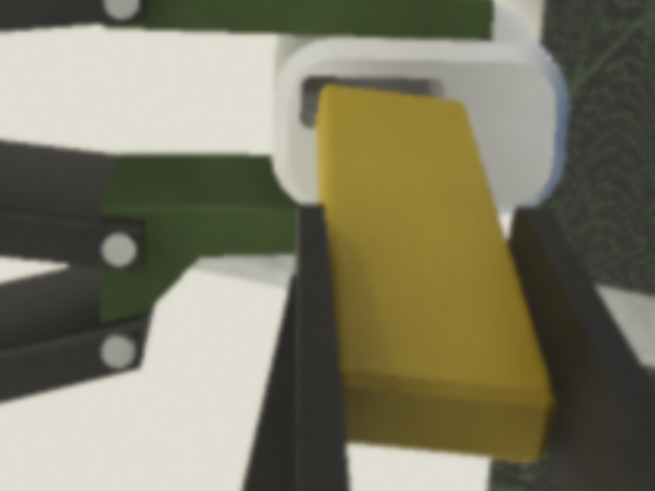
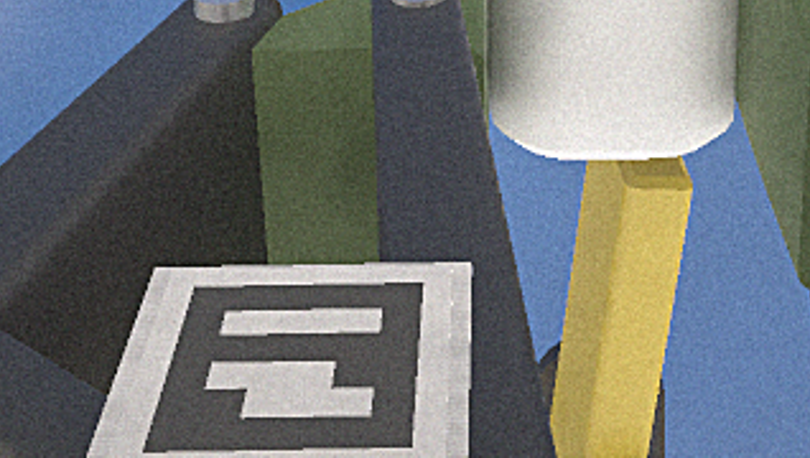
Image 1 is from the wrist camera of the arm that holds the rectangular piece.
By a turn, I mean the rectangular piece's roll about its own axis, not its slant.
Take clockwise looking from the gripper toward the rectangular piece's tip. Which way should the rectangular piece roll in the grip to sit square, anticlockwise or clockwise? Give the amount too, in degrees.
Anticlockwise, 6°

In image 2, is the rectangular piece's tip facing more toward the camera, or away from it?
Toward

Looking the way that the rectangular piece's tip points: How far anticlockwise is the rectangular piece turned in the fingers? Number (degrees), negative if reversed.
-6
